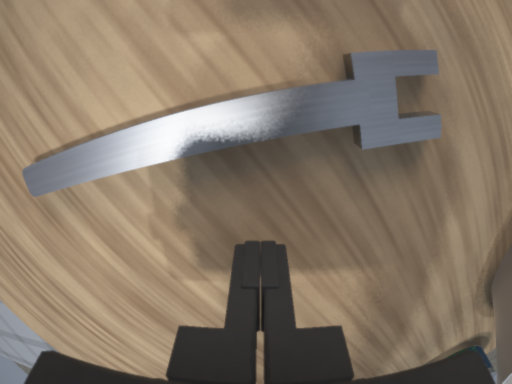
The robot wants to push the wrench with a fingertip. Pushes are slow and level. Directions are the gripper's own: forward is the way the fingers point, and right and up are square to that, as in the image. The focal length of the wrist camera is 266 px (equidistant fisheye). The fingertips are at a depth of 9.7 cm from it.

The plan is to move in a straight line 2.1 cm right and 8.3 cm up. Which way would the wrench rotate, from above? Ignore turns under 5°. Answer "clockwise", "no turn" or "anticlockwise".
anticlockwise
